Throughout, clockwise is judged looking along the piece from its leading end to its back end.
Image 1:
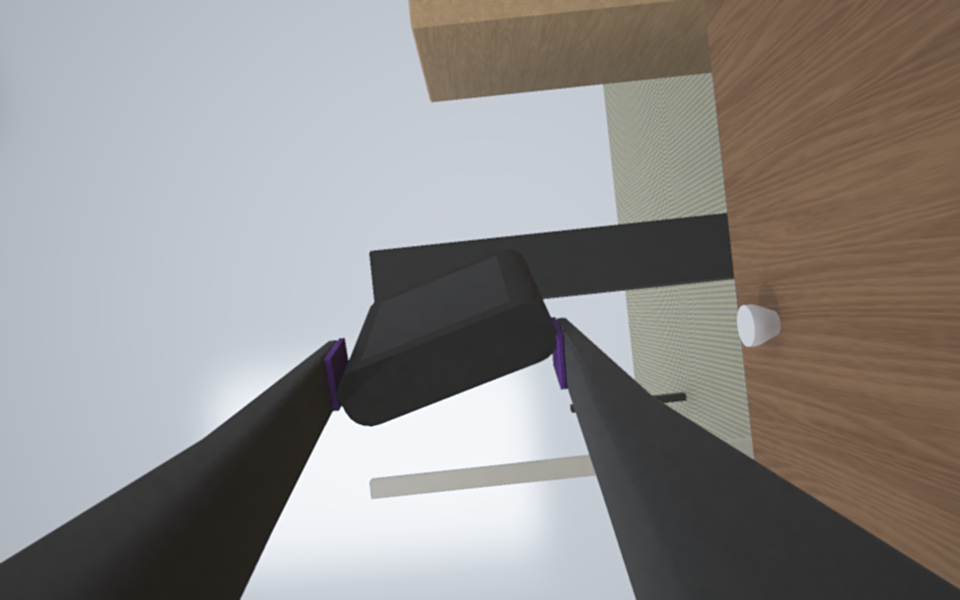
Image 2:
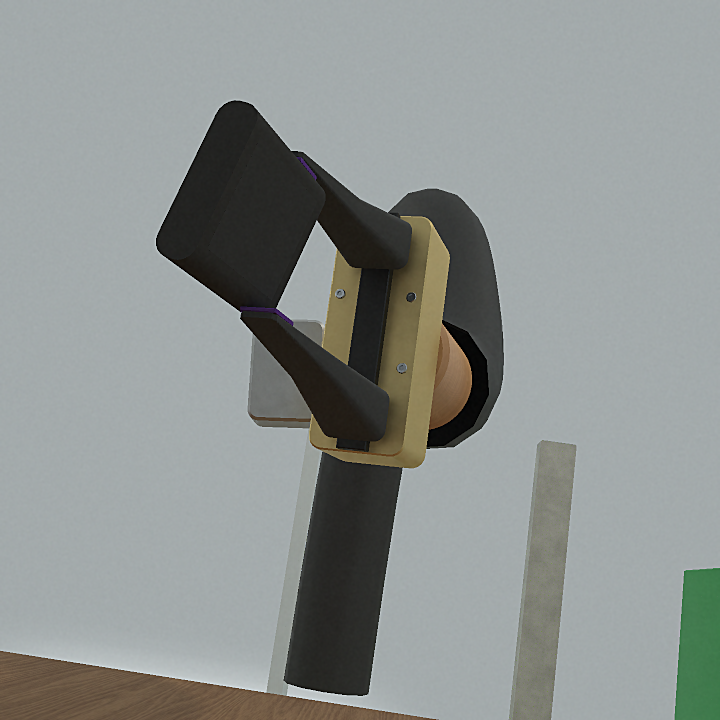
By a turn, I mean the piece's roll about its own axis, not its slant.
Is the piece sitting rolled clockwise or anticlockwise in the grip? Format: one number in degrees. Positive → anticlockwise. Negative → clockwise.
-16

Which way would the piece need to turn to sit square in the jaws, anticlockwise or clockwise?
anticlockwise

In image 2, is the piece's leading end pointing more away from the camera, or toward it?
toward
